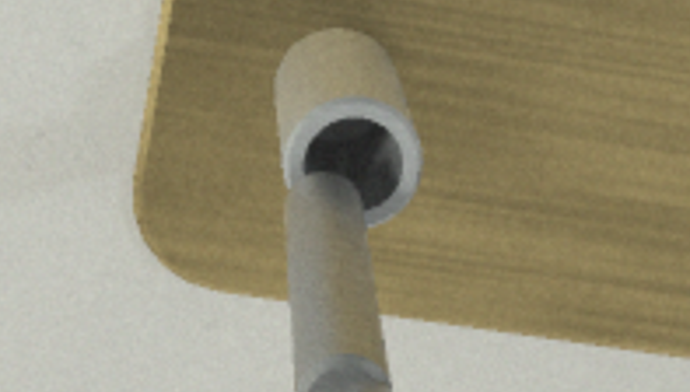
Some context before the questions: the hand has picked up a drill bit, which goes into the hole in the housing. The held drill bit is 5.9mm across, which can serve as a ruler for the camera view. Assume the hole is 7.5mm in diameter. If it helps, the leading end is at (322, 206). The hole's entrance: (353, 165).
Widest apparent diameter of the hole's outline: 100 px
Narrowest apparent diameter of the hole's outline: 95 px
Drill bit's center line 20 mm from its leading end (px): (335, 317)
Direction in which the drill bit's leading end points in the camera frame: [-0.07, -0.27, 0.96]
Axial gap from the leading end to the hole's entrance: 1.2 mm
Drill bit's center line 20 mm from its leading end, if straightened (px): (339, 305)
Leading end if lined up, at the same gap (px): (354, 170)
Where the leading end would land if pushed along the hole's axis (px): (321, 201)

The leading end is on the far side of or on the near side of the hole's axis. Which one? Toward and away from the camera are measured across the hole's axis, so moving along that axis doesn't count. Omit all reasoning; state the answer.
Far side

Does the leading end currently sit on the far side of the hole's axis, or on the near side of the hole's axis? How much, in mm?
2.3 mm to the far side

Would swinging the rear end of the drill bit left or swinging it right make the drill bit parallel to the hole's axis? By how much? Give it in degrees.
1.1° right

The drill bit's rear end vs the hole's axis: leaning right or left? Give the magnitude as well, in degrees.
1.1° left

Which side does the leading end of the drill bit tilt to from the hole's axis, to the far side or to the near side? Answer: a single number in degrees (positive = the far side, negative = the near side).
-2.1

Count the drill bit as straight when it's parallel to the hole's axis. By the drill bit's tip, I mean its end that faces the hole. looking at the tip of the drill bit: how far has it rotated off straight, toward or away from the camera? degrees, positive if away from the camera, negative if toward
-2.1°
